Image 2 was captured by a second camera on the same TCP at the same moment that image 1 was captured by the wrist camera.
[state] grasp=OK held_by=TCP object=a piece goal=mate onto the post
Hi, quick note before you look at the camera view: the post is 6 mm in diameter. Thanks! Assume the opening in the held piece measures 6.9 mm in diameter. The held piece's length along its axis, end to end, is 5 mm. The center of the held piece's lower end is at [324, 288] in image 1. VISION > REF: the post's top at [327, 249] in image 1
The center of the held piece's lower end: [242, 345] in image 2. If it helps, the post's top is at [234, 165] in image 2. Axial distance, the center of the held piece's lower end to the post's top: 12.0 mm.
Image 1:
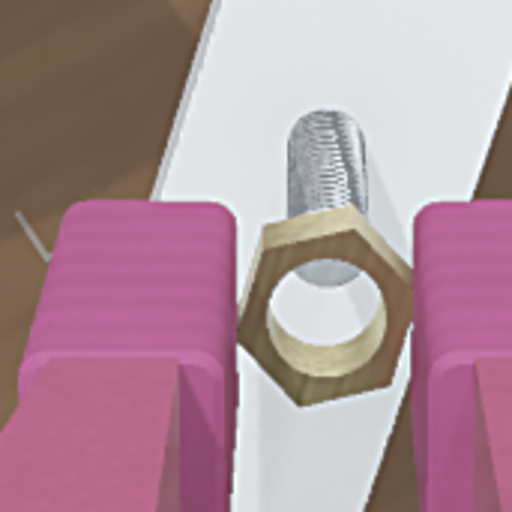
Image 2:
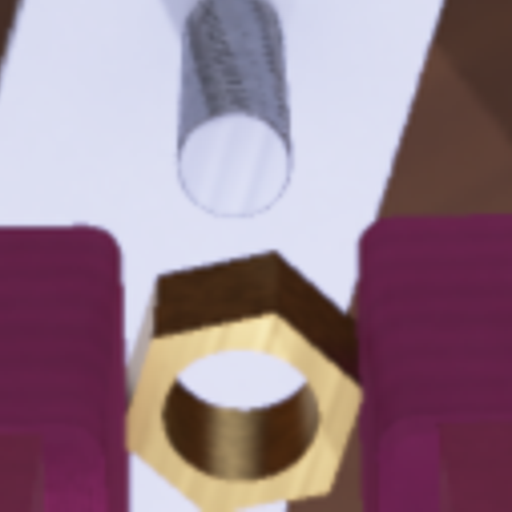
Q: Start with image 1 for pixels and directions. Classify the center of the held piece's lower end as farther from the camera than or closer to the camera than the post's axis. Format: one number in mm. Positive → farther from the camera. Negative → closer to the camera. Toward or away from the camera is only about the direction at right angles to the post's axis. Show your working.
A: Image 1: leading end at [324, 288], post at [327, 249]
Image 2: leading end at [242, 345], post at [234, 165]
Let g be the gap along the axis, d the offset away from image 1's camera, and s the offset to the right in image 1
s ≈ -0.2 mm
In image 1 it looks 2.3 mm out along the axis: 0.44 g + 0.9 d = 2.3
In image 2 it looks 8.0 mm out along the axis: 0.41 g - 0.91 d + 0.03 s = 8.0
Solving: g = 12.1 mm, d = -3.4 mm
So: -3.4
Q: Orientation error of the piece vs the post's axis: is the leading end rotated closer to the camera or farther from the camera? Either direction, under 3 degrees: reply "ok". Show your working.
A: If it were straight, the piece would be seen about 27° from end-on
It's seen about 19° from end-on
Its tail end leans 27 - 19 = 8° closer to the camera, so its leading end points farther from the camera
So: Farther
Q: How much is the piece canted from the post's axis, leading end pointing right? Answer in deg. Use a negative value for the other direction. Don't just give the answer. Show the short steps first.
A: Leading end at [324, 288]
10 mm back along its center line: [329, 349]
If it were straight, that would be at [325, 375]
The difference has a component of 4.2 px right
At about 17.83 px/mm, that's 4.2 / 17.83 = 0.2 mm
Its tail end leans asin(0.2 / 10) = 1° that way, so its leading end points left
So: -1
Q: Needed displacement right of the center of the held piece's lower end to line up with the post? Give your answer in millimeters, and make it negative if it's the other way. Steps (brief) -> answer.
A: Leading end at [324, 288], post at [327, 249]
Gap along the axis ≈ 12.0 mm
Pushed straight on, it lands at [323, 202]
Its miss has a component of 3.1 px left
Scale that way ≈ 14.83 px/mm
Offset = 3.1 / 14.83 = 0.2 mm
So: 0.2
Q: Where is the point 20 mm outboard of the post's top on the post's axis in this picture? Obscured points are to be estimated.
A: [329, 411]
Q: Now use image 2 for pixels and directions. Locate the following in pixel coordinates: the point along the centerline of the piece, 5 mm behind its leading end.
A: [240, 415]
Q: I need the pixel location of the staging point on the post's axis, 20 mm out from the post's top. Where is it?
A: [235, 362]
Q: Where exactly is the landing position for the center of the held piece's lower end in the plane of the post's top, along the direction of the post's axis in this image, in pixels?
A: [241, 229]
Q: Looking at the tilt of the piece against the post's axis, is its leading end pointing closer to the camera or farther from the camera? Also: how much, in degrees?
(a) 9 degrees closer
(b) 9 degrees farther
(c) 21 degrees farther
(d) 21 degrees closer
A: a
